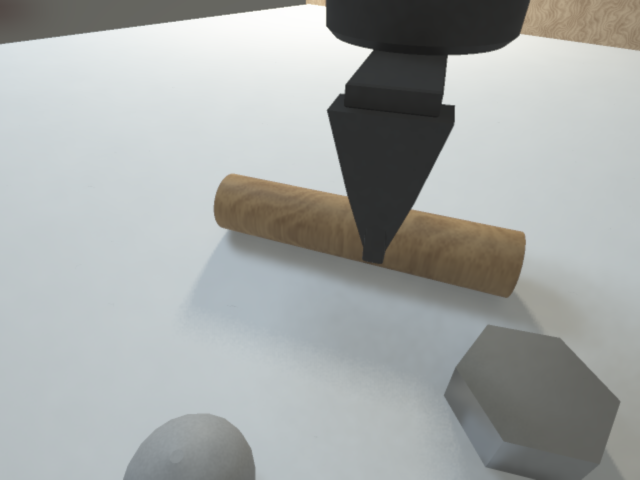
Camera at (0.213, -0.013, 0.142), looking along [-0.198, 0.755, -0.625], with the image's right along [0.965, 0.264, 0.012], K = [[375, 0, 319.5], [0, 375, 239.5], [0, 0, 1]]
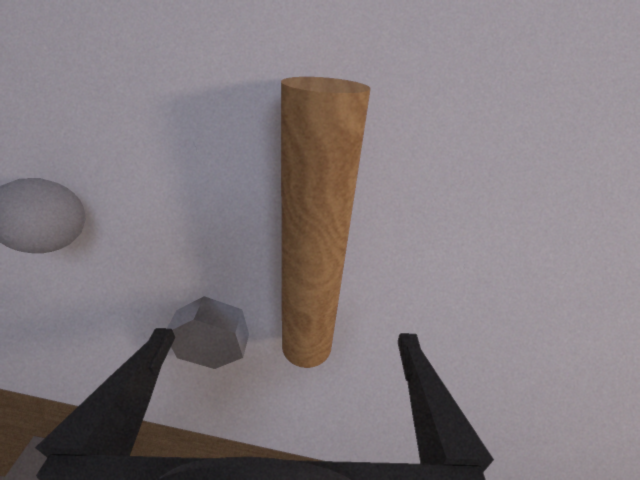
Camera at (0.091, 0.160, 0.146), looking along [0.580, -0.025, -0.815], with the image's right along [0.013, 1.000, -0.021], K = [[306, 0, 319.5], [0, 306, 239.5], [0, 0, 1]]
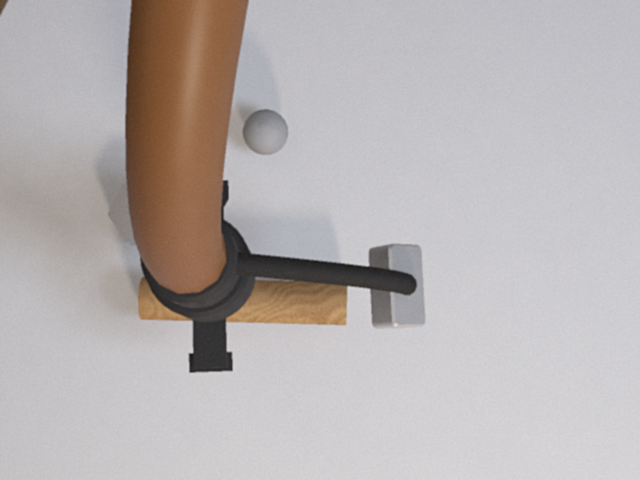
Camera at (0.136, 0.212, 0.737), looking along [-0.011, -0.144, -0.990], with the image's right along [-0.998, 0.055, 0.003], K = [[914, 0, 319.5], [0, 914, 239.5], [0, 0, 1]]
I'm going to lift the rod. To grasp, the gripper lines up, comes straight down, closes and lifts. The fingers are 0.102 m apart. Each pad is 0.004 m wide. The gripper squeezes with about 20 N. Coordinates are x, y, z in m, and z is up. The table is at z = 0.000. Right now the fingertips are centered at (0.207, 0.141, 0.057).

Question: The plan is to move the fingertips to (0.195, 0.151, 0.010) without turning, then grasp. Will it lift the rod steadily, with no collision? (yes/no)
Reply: yes

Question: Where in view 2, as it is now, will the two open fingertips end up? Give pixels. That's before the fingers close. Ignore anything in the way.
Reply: (220, 249) and (403, 252)

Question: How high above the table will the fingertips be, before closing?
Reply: 0.010 m

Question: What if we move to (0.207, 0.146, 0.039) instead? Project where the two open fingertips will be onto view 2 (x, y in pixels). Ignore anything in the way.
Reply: (200, 302) and (401, 305)

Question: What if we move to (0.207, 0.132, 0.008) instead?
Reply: (193, 262) and (366, 266)

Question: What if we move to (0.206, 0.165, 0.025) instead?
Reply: (243, 283) and (432, 286)

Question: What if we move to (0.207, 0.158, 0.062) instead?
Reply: (208, 342) and (439, 347)
